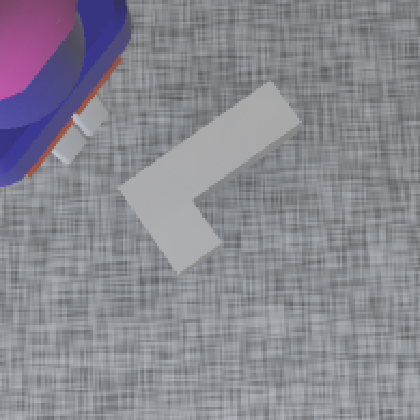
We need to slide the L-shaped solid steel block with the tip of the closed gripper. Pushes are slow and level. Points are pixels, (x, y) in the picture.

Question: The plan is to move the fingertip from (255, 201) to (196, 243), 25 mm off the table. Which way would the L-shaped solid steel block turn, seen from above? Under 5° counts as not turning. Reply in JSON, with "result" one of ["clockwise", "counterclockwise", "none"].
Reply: {"result": "clockwise"}
